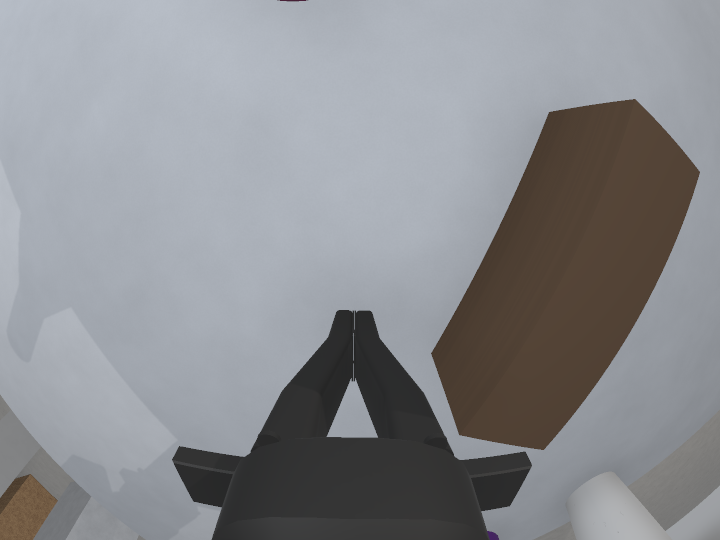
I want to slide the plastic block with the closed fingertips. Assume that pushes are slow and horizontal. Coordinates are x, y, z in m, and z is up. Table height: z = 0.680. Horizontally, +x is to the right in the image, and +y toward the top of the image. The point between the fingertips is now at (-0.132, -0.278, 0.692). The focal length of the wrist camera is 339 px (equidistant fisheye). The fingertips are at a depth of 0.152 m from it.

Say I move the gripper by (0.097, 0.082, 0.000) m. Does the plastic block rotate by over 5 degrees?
Yes

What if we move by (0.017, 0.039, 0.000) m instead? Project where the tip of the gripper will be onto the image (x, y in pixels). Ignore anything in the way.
(393, 248)

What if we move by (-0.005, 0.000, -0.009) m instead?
(344, 323)

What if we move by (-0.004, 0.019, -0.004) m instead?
(344, 290)
